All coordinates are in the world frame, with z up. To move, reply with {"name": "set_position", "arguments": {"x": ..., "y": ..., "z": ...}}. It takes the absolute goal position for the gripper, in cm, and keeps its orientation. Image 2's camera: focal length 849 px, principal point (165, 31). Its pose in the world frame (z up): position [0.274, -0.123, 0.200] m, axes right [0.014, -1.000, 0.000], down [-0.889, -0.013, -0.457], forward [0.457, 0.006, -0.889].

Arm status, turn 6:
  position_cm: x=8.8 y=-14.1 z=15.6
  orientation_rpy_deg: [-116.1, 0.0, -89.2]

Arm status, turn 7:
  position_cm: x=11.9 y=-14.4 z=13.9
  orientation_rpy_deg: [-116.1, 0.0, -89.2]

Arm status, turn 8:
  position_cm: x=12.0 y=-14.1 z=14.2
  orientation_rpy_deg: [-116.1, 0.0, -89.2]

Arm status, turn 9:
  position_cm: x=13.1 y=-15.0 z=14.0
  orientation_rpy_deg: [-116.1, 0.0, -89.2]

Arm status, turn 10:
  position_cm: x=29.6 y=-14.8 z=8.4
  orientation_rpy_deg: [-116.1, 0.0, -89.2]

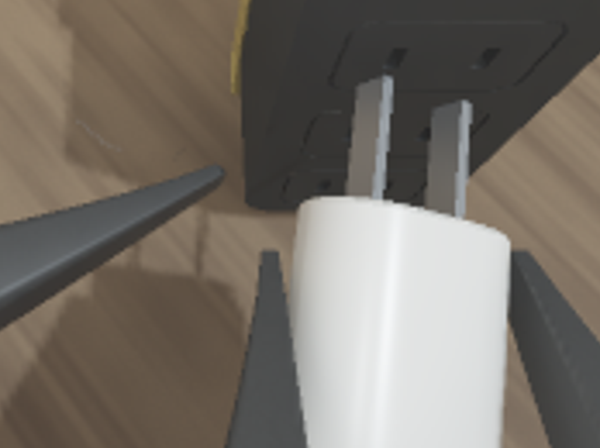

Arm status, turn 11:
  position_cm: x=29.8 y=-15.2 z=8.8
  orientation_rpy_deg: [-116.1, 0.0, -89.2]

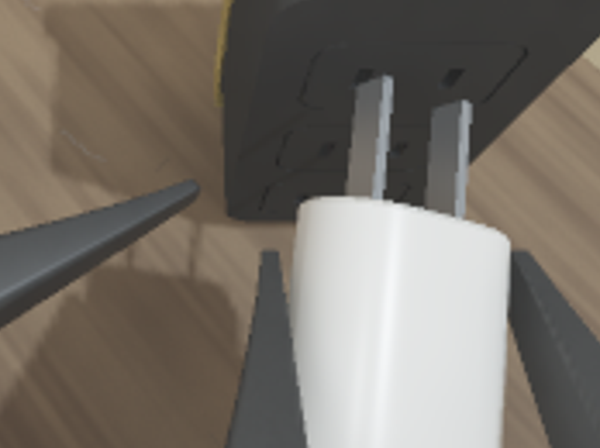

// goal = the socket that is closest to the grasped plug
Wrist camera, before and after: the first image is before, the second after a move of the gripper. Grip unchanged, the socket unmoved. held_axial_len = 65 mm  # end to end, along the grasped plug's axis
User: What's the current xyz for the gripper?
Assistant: x=29.8 y=-15.2 z=8.8
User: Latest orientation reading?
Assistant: [-116.1, 0.0, -89.2]
